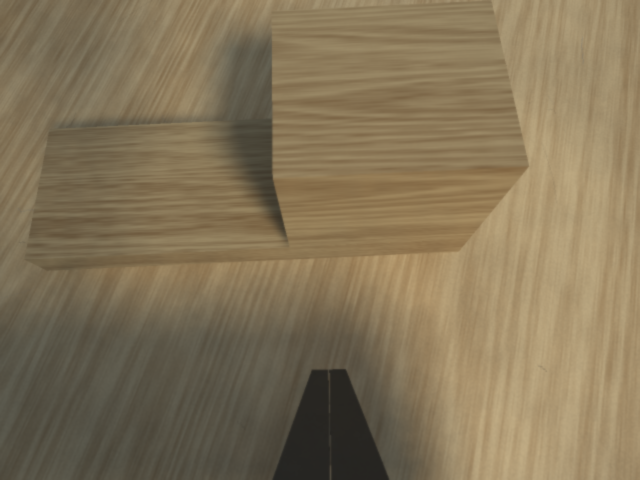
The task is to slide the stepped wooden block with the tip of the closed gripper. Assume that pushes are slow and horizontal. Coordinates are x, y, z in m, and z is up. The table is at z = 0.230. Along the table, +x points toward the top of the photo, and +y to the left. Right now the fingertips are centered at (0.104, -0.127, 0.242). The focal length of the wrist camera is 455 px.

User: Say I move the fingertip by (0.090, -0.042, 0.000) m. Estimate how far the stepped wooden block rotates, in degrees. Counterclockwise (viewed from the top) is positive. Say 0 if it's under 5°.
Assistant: 31

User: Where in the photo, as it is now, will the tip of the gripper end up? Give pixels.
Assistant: (434, 138)

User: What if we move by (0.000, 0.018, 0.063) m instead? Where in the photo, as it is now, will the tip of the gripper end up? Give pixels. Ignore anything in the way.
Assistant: (237, 358)
